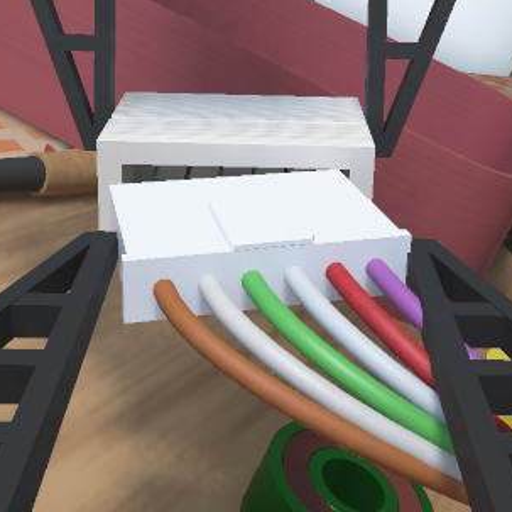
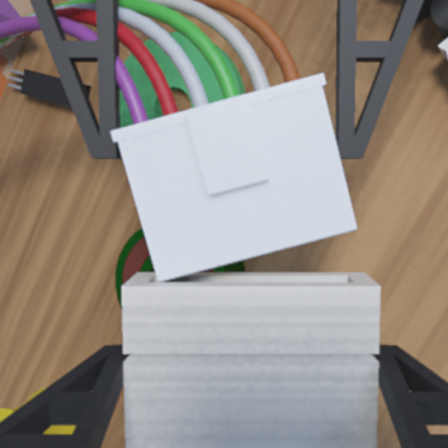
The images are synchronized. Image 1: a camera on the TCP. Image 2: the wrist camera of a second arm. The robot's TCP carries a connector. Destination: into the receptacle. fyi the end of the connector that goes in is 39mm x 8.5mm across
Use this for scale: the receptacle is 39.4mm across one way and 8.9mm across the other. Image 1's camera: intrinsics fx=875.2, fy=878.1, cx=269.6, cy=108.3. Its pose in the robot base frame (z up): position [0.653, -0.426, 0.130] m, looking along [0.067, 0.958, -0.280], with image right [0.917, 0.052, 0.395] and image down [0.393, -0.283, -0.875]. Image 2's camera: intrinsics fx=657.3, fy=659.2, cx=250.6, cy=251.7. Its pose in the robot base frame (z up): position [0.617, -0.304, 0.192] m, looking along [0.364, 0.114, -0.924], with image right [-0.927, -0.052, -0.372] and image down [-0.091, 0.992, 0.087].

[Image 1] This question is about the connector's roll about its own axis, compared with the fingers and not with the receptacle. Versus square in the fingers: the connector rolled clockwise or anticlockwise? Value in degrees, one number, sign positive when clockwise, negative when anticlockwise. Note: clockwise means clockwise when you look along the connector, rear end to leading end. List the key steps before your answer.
Across its leading end, its midline runs from [109, 208] to [336, 191]
Square in the fingers, that would run from [109, 208] to [336, 192]
So it's rolled about 0°
So: 0
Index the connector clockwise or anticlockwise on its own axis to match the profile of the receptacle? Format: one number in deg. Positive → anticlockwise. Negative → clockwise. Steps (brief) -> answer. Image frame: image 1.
Across its leading end, its midline runs from [109, 208] to [336, 191]
Matched to the receptacle, that would run from [109, 208] to [336, 191]
So it's rolled about 0°
So: 0
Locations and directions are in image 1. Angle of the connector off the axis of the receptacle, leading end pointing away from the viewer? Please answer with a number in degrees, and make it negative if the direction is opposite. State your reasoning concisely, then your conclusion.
Leading end at [227, 200]
20 mm back along its center line: [255, 249]
If it were straight, that would be at [220, 251]
The difference has a component of 4.5 px toward the viewer
At about 6.26 px/mm, that's 4.5 / 6.26 = 0.7 mm
Its rear end leans asin(0.7 / 20) = 2° that way, so its leading end points away from the viewer
So: 2
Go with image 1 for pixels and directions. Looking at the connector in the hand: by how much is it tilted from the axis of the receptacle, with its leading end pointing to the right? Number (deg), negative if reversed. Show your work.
Leading end at [227, 200]
20 mm back along its center line: [255, 249]
If it were straight, that would be at [220, 251]
The difference has a component of 34.8 px to the right
At about 6.81 px/mm, that's 34.8 / 6.81 = 5.1 mm
Its rear end leans asin(5.1 / 20) = 15° that way, so its leading end points to the left
So: -15
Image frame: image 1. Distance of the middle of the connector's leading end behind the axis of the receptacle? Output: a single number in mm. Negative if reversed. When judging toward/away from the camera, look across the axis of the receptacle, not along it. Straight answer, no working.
-0.3
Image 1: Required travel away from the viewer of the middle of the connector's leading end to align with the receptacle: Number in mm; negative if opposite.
0.3
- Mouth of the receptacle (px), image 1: [235, 191]
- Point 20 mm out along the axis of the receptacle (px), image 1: [230, 239]
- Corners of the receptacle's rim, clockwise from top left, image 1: [121, 164], [349, 169], [347, 217], [122, 212]
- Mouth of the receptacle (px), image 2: [251, 278]
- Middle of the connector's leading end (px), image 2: [257, 253]
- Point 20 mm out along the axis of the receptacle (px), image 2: [251, 176]
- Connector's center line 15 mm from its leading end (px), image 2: [237, 178]
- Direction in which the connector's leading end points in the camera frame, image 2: [0.26, 0.96, 0.13]
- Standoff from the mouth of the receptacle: 5.1 mm
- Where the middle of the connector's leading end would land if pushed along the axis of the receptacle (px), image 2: [257, 279]
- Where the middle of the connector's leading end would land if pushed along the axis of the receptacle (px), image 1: [228, 188]
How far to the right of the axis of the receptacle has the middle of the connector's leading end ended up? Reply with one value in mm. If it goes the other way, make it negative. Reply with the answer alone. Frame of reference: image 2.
1.2
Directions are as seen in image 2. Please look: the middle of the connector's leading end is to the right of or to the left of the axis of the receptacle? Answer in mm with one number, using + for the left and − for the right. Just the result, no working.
-1.2
